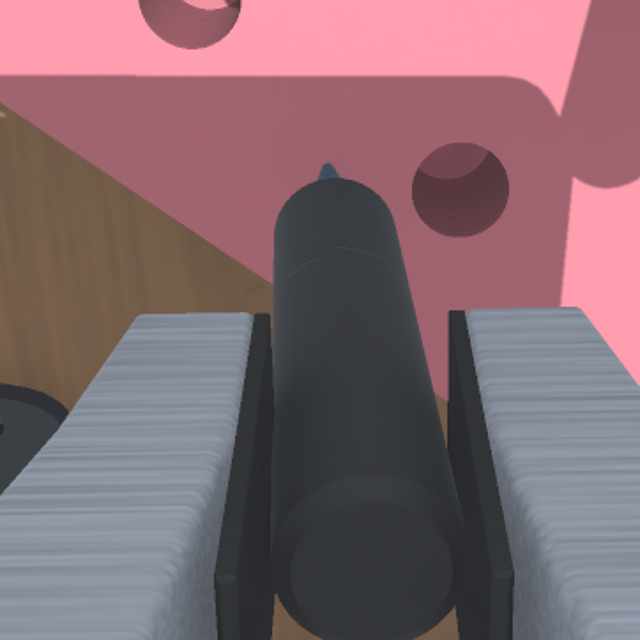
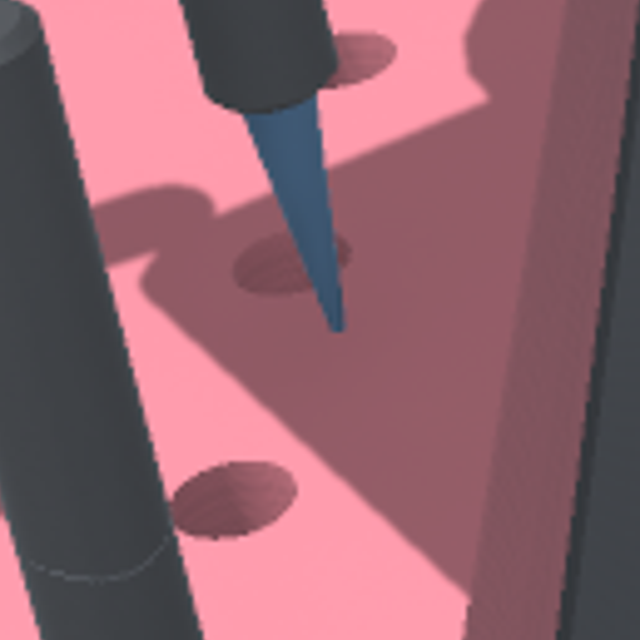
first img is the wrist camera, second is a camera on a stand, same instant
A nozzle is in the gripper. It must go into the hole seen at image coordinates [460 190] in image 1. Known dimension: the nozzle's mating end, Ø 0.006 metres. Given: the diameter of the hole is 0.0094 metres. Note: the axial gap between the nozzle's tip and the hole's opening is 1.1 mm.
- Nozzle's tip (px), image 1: (327, 169)
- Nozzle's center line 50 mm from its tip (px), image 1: (349, 365)
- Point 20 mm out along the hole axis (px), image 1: (475, 256)
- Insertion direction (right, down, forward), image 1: [-0.01, -0.45, 0.90]
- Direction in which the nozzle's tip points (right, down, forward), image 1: [-0.05, -0.44, 0.90]
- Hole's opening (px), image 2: (291, 261)
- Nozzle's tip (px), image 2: (338, 328)
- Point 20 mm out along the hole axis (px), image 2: (237, 40)
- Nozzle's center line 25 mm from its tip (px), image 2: (261, 37)
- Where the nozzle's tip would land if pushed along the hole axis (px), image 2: (341, 341)
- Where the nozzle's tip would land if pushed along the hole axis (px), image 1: (327, 166)

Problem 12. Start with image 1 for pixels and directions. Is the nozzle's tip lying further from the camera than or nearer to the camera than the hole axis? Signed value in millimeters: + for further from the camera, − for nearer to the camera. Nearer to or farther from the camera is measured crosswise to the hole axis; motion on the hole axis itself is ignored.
-3.7

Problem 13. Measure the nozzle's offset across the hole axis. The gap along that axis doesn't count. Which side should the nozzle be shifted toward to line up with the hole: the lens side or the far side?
the far side

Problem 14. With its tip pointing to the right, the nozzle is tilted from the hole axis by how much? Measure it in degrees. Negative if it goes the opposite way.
-2

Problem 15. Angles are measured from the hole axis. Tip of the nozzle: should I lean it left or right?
Right.

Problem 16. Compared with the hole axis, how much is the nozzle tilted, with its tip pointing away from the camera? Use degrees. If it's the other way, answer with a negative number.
0

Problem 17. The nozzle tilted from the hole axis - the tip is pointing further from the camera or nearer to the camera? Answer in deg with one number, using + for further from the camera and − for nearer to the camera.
0

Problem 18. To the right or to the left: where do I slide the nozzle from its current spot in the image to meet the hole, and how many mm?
To the right, 12.4 mm

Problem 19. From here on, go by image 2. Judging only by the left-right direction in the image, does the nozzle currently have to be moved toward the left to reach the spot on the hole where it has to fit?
Yes

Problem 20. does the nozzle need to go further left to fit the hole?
yes
